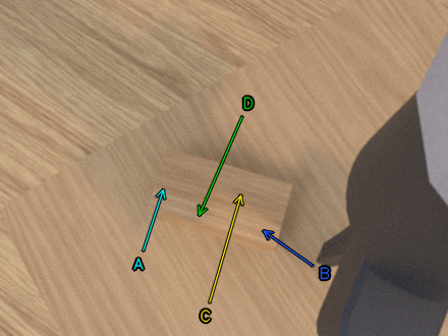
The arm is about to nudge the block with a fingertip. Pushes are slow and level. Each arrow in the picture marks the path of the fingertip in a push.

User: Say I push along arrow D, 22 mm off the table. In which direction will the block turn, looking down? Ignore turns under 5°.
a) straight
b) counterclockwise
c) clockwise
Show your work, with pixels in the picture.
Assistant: The push goes from (242, 116) to (199, 214).
In the picture, it goes mostly down.
The center of mass is at (219, 201).
The push's line passes left of the center of mass.
Pushing down, left of the center of mass, turns it counterclockwise.
Answer: b
